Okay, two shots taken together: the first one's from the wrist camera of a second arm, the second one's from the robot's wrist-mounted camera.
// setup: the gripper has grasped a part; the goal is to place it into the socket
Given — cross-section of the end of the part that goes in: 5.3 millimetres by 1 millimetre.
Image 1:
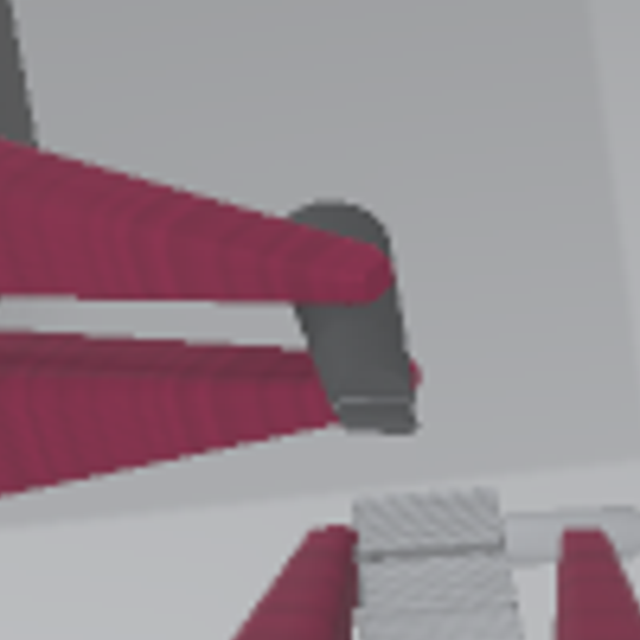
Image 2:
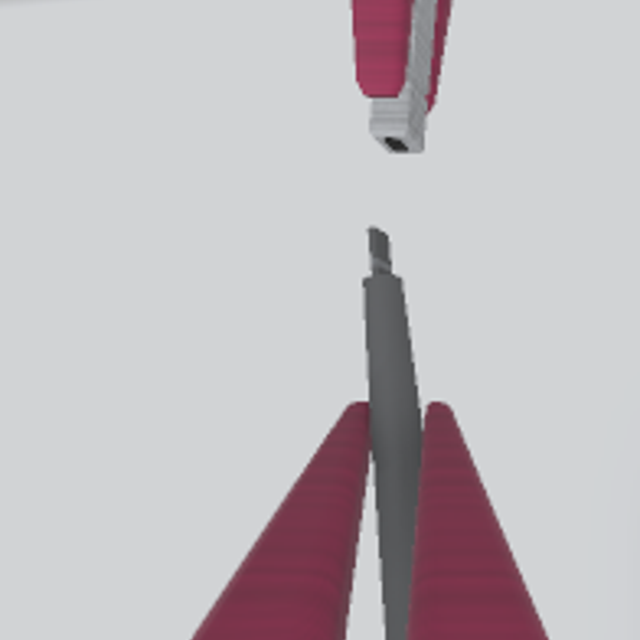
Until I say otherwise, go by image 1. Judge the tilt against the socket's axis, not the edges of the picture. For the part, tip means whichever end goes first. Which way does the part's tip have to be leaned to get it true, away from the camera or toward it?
Away
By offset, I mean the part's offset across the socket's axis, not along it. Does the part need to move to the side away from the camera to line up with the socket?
Yes
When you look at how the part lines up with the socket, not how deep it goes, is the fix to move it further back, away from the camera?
Yes
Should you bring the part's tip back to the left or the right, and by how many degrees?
The left, 3°
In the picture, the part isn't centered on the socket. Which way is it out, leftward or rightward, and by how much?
Leftward, 2.1 mm
